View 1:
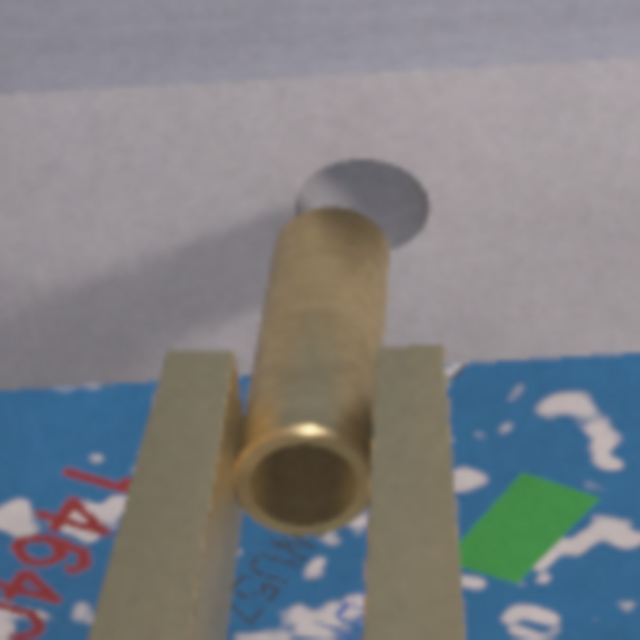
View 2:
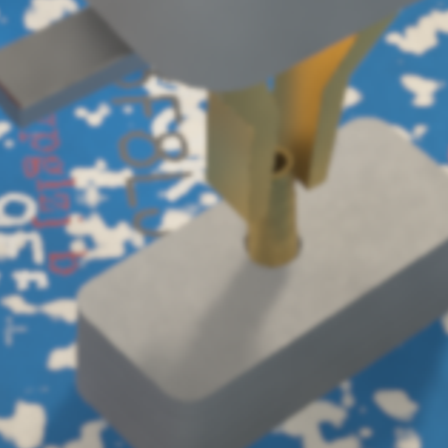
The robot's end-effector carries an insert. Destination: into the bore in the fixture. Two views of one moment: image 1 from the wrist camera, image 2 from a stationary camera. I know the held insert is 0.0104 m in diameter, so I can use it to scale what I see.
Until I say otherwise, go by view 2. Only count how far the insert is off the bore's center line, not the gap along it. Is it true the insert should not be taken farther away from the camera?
No
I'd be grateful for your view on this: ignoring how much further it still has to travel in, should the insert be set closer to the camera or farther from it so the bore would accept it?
farther
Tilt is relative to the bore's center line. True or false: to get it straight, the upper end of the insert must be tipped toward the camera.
True
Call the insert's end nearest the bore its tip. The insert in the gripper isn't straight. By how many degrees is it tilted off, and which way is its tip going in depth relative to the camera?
6°, tip toward the camera
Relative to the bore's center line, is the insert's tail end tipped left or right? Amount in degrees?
6° left
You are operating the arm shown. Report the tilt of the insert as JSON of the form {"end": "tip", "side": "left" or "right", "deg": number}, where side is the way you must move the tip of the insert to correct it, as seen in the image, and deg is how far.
{"end": "tip", "side": "left", "deg": 6}
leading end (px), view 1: (331, 254)
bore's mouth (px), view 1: (362, 208)
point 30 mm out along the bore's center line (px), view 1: (338, 548)
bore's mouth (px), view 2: (273, 243)
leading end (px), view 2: (273, 250)
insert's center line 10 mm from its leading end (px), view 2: (271, 213)
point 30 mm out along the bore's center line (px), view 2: (282, 142)
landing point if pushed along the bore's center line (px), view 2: (272, 258)
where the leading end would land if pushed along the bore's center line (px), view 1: (333, 233)
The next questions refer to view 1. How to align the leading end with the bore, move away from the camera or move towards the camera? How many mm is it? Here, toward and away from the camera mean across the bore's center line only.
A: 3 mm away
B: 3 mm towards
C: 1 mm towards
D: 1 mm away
B
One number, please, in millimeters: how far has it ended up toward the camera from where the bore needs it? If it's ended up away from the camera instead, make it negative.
-3 mm
